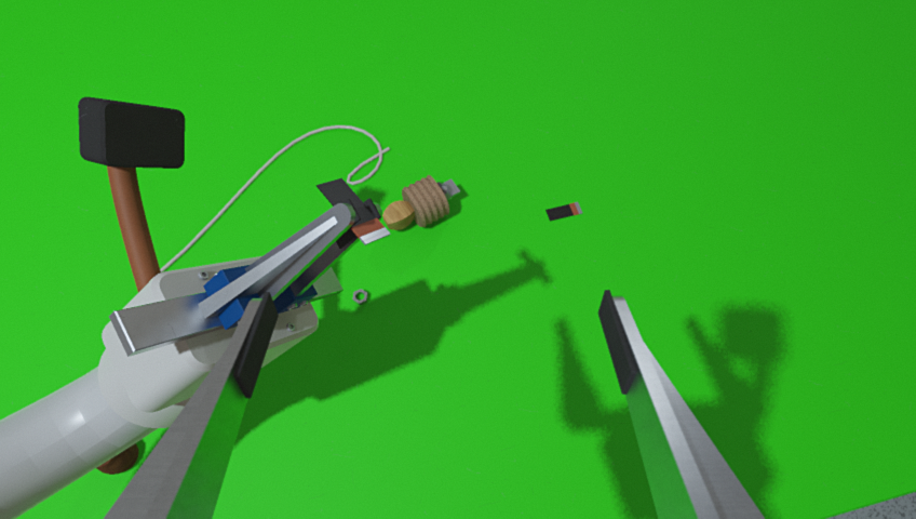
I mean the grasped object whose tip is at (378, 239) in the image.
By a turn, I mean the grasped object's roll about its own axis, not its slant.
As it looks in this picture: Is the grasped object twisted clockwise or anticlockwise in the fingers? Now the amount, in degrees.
20.0° anticlockwise

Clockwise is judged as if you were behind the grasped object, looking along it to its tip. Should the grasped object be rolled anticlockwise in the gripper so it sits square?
Yes

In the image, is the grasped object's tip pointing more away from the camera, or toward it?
Toward
